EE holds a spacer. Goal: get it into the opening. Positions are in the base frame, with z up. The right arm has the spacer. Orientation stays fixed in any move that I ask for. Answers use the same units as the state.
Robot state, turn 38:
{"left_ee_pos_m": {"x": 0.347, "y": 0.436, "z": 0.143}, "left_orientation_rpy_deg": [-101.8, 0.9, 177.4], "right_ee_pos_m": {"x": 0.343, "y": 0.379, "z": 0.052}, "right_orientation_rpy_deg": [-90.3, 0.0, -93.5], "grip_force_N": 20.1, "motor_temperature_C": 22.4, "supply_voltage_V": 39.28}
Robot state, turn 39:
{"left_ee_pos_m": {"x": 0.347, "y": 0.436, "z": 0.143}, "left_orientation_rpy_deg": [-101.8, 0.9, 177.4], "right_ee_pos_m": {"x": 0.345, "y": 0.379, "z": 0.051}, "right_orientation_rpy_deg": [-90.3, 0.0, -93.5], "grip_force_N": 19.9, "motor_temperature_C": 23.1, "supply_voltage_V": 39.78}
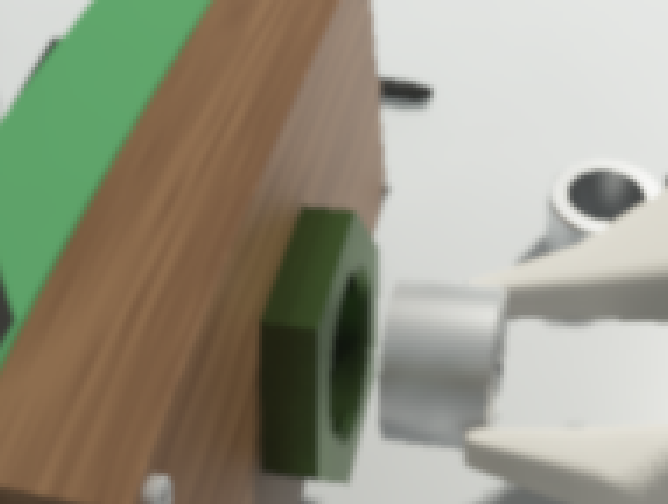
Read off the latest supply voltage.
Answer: 39.78 V

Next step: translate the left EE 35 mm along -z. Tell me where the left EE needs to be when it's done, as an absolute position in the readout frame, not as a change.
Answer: {"x": 0.347, "y": 0.436, "z": 0.108}
